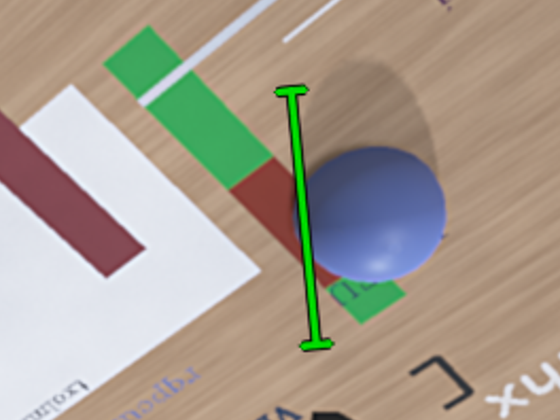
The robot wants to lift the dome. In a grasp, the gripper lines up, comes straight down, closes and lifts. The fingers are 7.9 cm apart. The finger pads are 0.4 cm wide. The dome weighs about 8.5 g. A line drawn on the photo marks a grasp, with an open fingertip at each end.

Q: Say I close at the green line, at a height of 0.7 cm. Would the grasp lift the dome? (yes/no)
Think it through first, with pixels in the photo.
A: Open fingertips: [291, 90] and [316, 344]
Way in: clear.
The fingers overlap it by 0.3 cm from their tips.
They only catch its edge, so the first finger pushes it aside.
Answer: no
